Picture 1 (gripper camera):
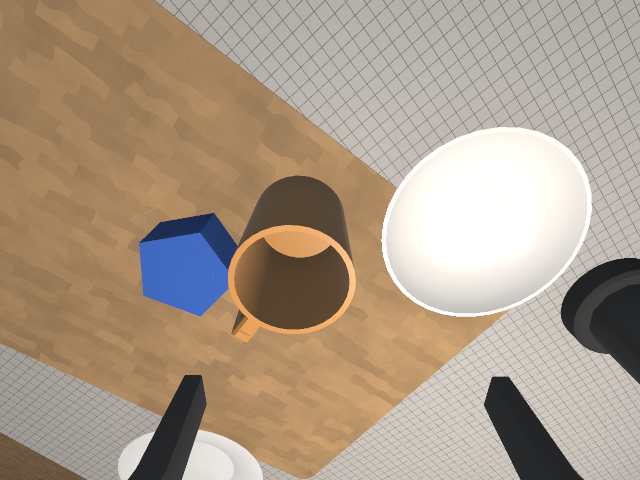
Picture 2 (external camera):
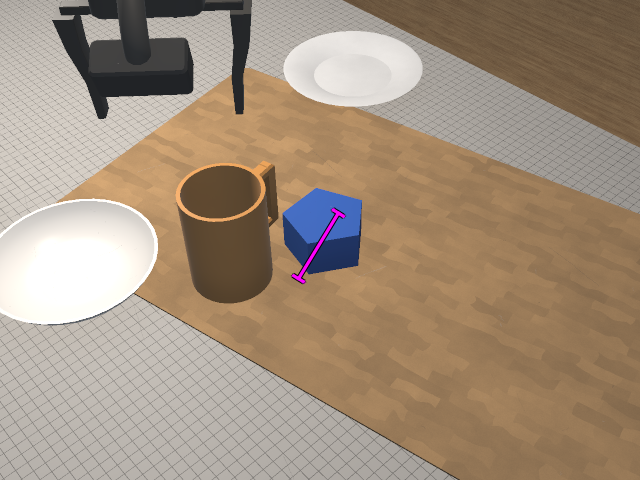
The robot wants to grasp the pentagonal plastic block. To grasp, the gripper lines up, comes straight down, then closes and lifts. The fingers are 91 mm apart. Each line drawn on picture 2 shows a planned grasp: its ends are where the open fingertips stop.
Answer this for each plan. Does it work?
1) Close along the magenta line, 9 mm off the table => Yes
